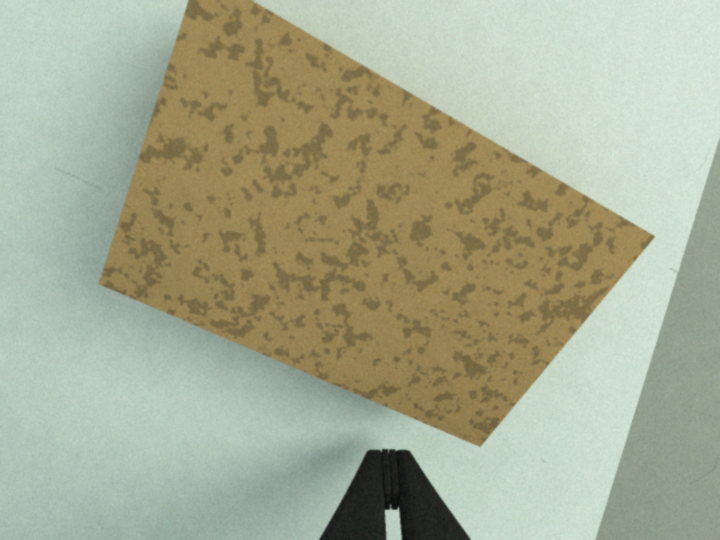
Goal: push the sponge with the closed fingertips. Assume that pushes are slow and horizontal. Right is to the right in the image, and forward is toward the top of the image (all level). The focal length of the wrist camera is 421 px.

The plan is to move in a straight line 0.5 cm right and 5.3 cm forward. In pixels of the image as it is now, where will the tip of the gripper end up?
[413, 298]

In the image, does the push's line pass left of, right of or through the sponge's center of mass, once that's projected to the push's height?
Right of it

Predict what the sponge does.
It slides, and turns counterclockwise by about 25° (seen from above).
